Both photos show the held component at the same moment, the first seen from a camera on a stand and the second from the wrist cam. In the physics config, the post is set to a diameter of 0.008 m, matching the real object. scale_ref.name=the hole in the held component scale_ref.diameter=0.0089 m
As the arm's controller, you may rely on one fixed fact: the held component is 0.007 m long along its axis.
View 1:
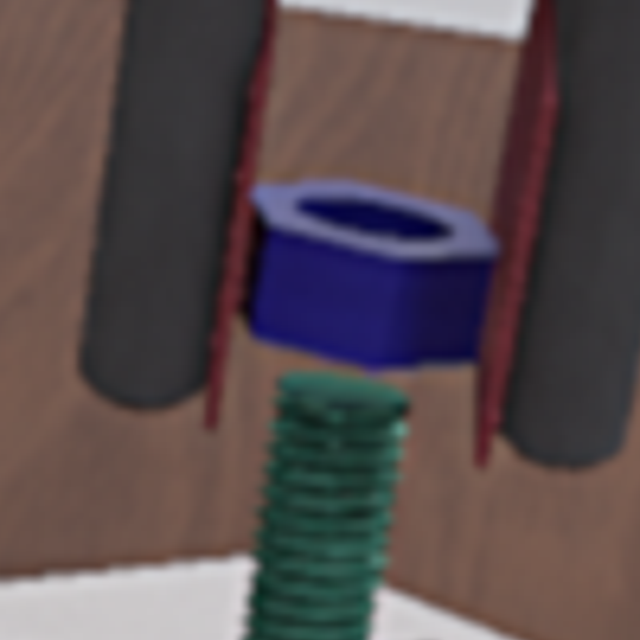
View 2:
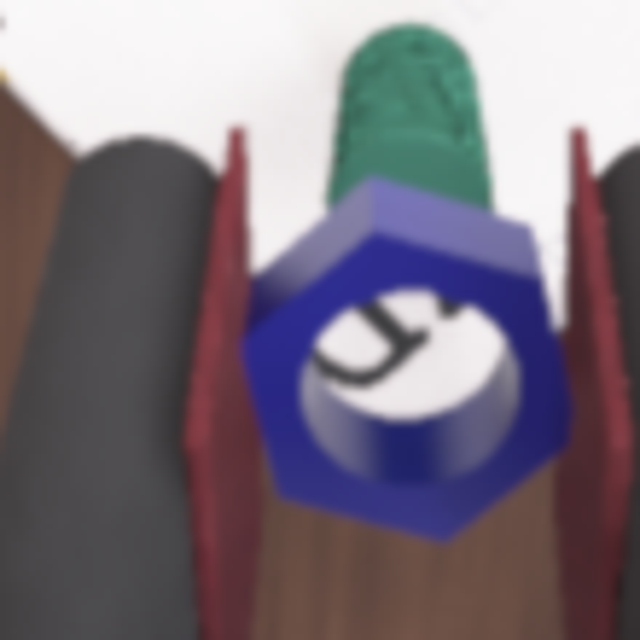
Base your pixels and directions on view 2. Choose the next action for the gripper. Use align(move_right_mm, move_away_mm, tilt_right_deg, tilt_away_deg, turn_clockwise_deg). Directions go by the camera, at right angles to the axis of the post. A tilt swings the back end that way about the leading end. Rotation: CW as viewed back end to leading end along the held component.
align(0.2, -4.1, -2, -3, 0)
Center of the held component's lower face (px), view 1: (350, 336)
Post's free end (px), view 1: (343, 387)
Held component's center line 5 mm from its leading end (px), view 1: (367, 249)
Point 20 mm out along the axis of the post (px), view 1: (398, 36)
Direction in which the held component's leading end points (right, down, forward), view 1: [-0.14, 0.94, 0.31]
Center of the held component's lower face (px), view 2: (404, 326)
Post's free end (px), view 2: (409, 212)
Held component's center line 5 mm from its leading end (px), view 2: (409, 373)
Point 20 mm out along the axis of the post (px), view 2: (410, 372)
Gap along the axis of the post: 0.38 cm
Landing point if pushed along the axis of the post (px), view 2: (405, 297)
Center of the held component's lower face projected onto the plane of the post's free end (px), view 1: (340, 404)
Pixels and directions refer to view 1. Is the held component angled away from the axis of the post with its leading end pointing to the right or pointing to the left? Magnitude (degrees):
Left, 2°
